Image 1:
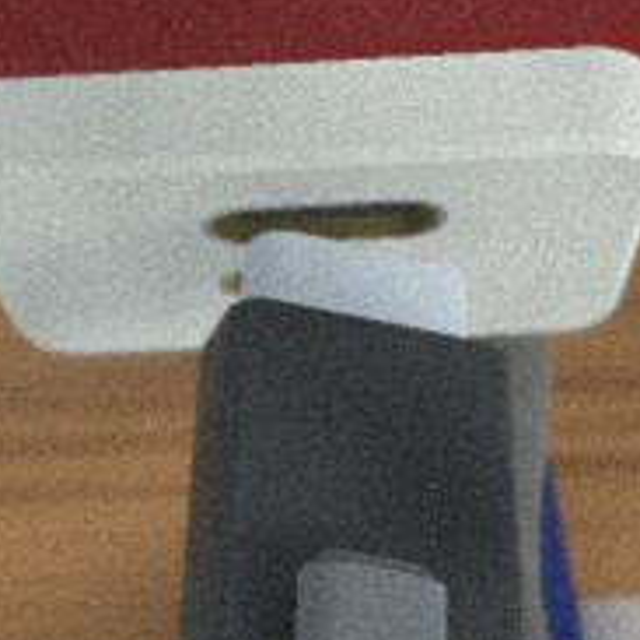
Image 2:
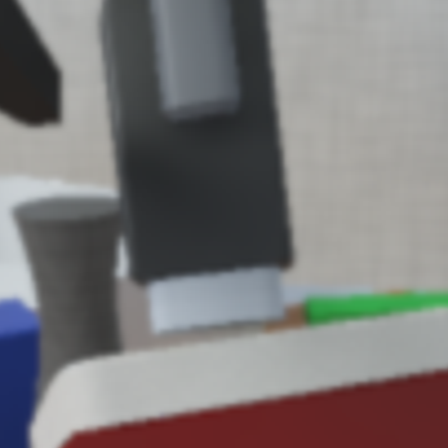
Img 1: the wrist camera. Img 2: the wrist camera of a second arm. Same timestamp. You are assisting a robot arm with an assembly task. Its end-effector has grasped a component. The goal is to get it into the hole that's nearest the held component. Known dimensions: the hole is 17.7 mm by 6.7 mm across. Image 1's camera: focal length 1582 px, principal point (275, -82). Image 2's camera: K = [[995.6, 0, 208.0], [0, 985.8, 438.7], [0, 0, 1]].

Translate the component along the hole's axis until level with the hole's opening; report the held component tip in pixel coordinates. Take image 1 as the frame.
(352, 215)
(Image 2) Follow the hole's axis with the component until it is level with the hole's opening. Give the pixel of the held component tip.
(226, 356)
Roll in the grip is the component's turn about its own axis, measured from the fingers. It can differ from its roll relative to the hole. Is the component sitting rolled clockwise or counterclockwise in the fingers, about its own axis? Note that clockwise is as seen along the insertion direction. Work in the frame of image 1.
Counterclockwise
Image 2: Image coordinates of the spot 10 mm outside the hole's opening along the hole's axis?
(223, 283)
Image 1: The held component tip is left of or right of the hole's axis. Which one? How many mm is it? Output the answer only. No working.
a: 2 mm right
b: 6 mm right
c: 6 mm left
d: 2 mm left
a
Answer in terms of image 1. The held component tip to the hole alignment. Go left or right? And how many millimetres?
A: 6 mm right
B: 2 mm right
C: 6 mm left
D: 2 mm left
D
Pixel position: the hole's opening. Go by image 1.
(324, 222)
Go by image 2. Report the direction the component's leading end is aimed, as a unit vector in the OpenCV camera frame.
[0.11, 0.99, 0.02]
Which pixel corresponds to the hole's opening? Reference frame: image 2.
(239, 356)
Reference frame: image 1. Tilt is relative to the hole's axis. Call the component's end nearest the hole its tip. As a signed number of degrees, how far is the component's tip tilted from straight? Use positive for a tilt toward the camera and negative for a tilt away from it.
-9.3°
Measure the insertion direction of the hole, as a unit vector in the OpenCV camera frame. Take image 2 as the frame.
[0.21, 0.97, -0.12]
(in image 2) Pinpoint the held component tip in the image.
(219, 327)
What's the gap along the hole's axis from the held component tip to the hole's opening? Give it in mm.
4 mm
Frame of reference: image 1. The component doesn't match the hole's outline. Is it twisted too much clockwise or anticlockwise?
clockwise
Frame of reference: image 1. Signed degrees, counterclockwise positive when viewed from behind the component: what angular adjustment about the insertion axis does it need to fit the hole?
+22.4
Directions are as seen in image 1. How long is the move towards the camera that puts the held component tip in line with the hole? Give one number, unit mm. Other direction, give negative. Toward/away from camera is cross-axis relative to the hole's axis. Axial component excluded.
-1
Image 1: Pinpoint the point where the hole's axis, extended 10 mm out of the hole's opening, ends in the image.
(329, 351)
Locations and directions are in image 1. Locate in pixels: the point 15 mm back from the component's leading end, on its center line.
(352, 459)
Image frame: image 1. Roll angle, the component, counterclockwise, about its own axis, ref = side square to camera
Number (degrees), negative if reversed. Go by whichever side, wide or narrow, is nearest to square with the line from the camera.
-20.2
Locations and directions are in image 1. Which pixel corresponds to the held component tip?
(355, 264)
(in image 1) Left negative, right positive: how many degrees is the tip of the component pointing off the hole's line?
3.4°
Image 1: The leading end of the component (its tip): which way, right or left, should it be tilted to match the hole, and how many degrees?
Left, 3.4°
